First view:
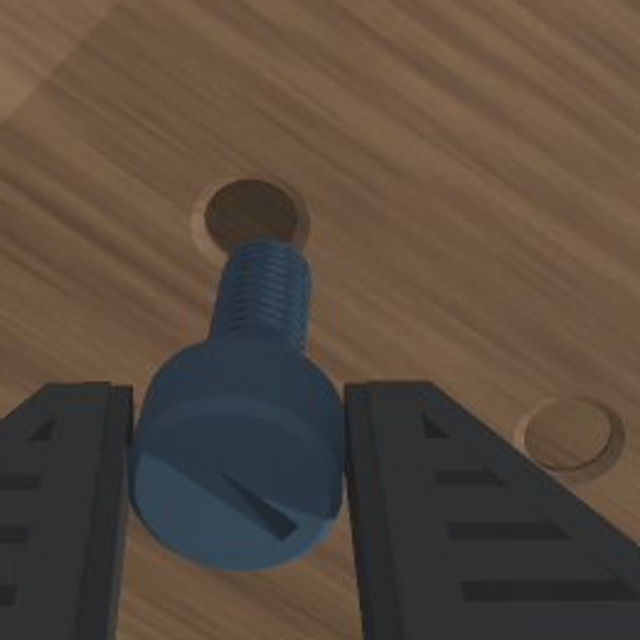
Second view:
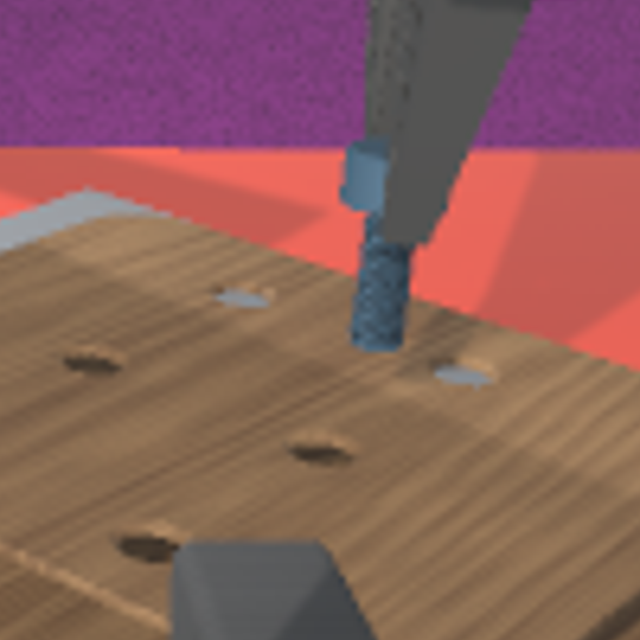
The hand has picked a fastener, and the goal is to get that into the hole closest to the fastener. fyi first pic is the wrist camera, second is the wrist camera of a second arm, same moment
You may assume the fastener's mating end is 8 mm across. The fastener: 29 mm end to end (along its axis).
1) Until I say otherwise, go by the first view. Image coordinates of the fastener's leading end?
(267, 274)

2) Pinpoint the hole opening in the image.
(250, 224)

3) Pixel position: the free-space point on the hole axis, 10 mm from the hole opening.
(247, 275)

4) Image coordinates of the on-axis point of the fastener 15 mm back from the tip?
(251, 375)

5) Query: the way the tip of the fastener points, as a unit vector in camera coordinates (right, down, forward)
[0.09, -0.41, 0.91]

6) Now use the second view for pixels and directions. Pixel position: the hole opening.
(322, 448)

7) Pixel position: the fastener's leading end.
(375, 344)

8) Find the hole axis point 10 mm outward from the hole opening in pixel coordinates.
(332, 387)

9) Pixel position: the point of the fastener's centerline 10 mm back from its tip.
(383, 278)

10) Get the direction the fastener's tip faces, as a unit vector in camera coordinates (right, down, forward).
[-0.05, 0.94, 0.35]

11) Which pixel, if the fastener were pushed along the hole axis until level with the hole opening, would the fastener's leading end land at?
(357, 456)

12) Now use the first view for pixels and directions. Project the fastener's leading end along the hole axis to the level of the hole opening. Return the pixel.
(270, 181)

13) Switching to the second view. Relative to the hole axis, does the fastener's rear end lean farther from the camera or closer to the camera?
Farther

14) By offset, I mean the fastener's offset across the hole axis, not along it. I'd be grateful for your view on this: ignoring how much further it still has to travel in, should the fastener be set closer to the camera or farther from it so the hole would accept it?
farther

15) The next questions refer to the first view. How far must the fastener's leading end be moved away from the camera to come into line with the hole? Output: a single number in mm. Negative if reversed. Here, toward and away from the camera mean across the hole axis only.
5
